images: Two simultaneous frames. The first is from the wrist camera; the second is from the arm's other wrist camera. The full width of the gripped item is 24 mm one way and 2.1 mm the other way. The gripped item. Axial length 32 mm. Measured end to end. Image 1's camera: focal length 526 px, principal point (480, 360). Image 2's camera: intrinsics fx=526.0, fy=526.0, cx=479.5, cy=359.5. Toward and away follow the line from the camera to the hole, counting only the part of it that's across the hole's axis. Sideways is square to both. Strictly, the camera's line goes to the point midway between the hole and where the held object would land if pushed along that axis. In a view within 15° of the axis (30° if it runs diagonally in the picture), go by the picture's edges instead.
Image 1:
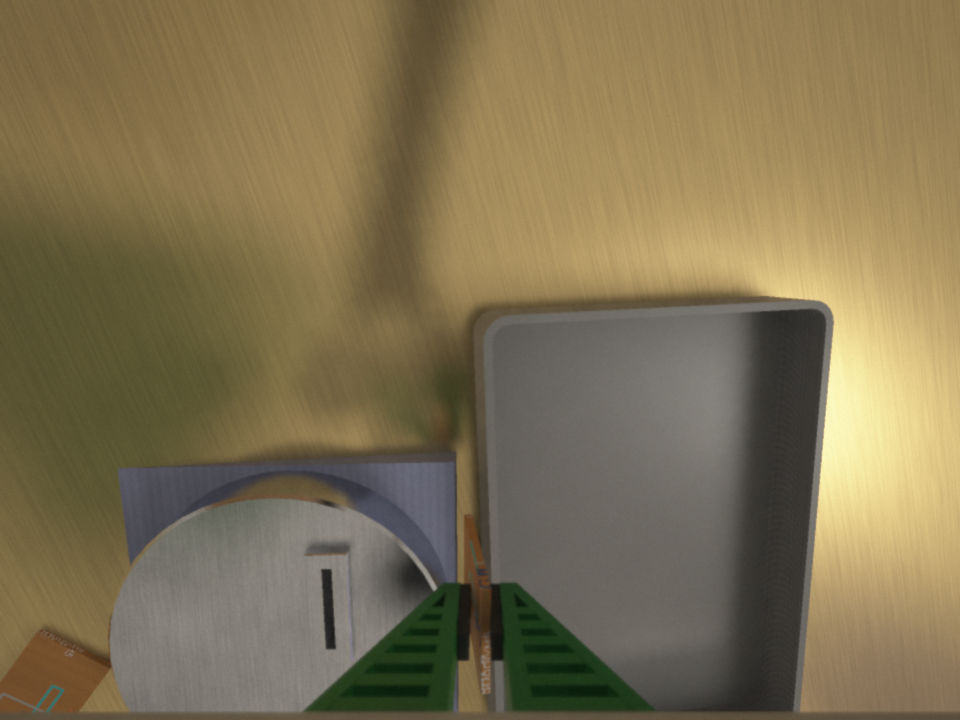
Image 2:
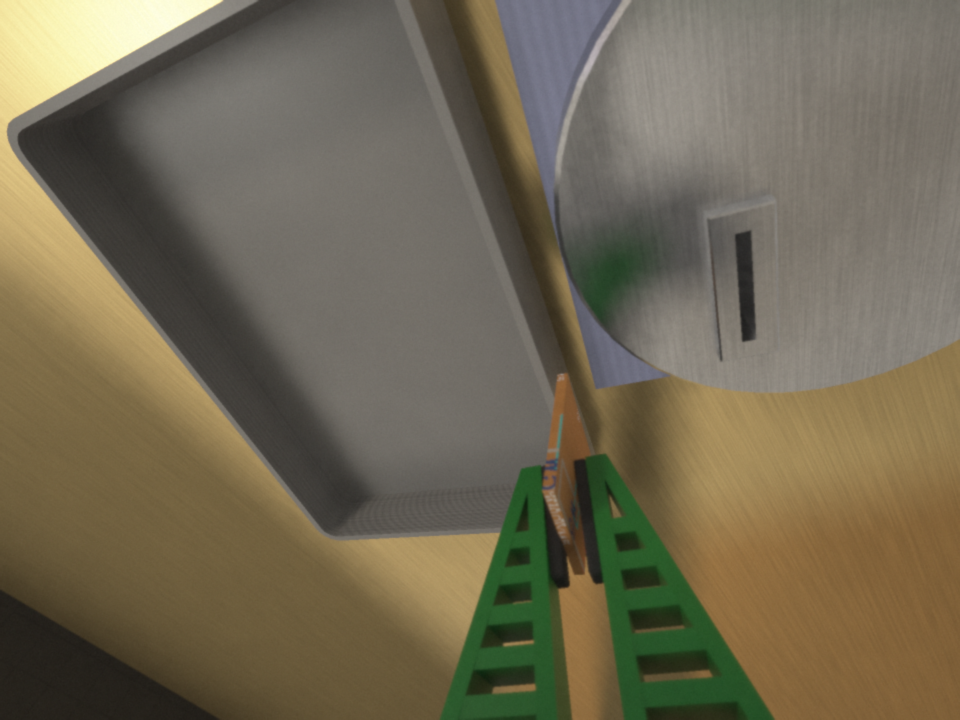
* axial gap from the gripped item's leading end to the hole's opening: 0.67 cm
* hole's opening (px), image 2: (746, 289)
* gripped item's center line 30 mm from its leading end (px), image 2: (565, 526)
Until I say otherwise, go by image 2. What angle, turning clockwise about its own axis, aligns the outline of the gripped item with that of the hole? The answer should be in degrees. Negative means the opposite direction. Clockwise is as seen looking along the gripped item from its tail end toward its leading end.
0
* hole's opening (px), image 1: (328, 609)
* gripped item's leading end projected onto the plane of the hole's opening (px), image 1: (467, 543)
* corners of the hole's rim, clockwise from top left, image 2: (734, 234), (751, 230), (756, 339), (741, 342)
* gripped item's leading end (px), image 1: (467, 556)
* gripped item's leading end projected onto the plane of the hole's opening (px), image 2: (574, 396)
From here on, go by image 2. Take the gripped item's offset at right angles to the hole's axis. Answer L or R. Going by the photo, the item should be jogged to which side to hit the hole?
R
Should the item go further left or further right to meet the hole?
right
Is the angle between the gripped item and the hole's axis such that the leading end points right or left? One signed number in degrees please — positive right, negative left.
5
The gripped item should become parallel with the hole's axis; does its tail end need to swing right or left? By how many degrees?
right, 5°
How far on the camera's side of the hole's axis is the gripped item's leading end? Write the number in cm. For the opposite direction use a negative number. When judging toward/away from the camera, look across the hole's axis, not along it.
-1.63
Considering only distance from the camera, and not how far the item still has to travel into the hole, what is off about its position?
It is too far from the camera
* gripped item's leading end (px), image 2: (574, 415)
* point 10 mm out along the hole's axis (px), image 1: (319, 634)
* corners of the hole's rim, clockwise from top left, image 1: (321, 569), (331, 568), (336, 649), (325, 649)
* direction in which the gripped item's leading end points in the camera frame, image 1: [-0.13, -0.18, 0.97]
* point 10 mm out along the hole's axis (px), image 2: (762, 315)
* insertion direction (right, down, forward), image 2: [0.12, -0.58, 0.81]
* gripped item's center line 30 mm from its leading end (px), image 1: (484, 636)
